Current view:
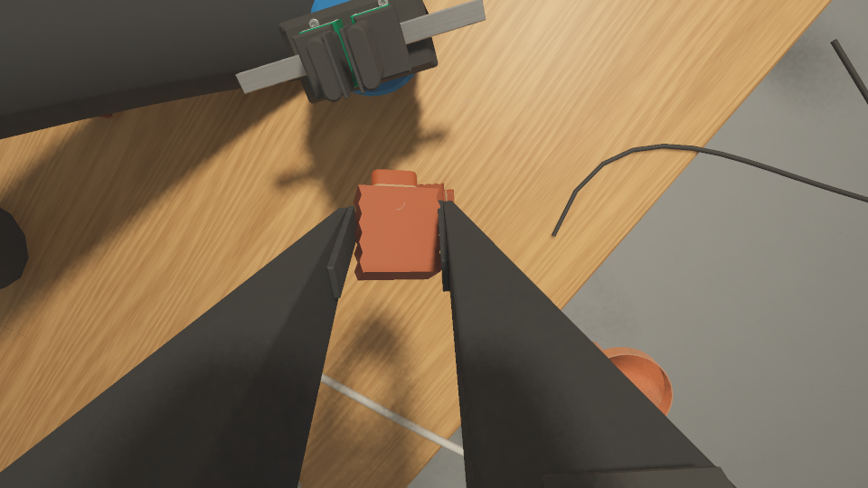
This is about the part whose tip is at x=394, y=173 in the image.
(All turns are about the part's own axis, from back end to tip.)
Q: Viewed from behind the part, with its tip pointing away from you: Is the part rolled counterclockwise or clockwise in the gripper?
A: clockwise

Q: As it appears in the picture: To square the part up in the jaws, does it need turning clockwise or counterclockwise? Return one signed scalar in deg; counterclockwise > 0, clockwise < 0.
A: 17

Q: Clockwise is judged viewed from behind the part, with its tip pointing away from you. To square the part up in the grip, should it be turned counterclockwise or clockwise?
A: counterclockwise

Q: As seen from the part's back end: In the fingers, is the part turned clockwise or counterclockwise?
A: clockwise
